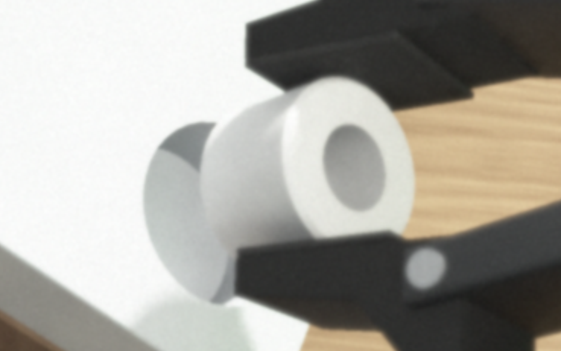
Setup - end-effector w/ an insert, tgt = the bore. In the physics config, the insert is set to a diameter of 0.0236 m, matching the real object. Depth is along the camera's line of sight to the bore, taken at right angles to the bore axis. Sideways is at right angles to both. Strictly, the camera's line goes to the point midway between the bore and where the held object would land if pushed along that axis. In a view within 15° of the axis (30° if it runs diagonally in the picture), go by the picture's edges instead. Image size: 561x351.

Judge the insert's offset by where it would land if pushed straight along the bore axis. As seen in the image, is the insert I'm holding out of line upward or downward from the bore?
upward

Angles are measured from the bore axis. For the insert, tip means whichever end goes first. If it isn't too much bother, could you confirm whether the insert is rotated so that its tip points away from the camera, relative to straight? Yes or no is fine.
No

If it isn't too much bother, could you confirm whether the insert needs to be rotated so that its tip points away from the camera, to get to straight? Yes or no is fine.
Yes

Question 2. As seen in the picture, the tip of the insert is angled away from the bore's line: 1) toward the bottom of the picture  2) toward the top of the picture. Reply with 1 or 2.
2
